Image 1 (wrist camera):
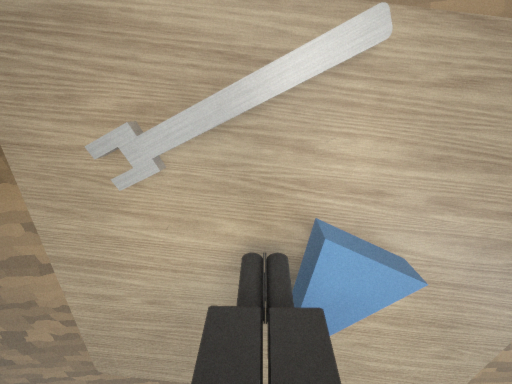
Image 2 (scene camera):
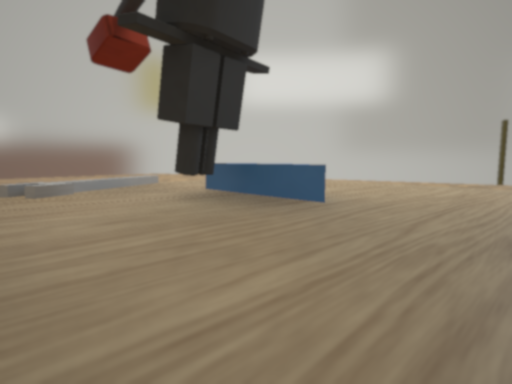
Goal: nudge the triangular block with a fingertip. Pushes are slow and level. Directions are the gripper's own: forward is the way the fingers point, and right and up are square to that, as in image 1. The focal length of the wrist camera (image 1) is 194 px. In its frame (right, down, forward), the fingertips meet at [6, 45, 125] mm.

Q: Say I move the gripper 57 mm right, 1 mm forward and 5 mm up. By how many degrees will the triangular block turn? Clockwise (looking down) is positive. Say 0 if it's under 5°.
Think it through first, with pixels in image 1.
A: The push goes from [264, 261] to [357, 256].
In image 1, it goes mostly right.
The center of mass is at [333, 288]. Projected to the push's height, it's at [335, 293].
The push's line passes above the center of mass.
Pushing right, above the center of mass, turns it clockwise.
Answer: 40
